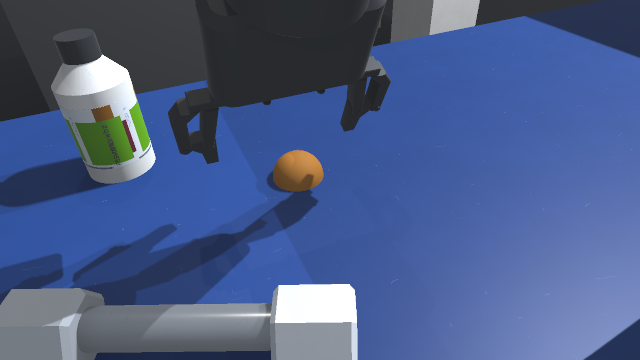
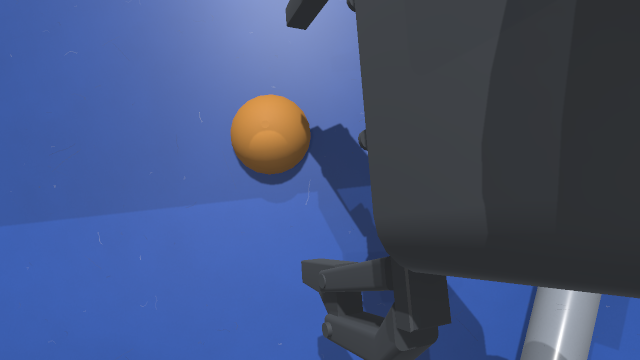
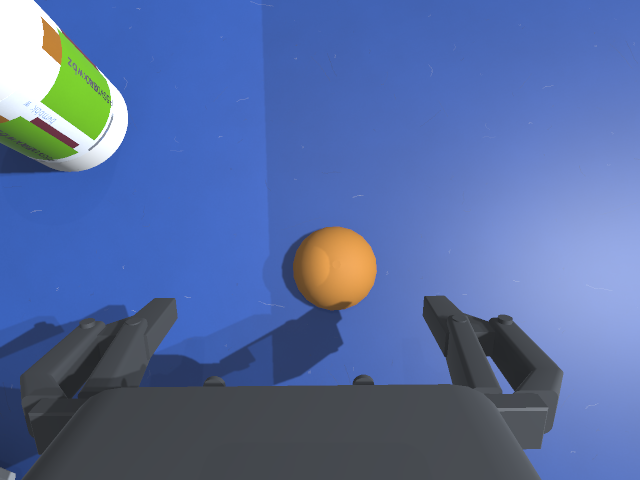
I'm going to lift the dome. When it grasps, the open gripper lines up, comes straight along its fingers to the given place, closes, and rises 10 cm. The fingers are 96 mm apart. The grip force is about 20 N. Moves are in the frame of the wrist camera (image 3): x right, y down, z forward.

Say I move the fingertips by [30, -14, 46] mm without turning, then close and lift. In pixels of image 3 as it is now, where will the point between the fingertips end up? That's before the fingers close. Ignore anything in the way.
[365, 265]

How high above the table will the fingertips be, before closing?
7 mm

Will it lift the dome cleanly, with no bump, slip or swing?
Yes.
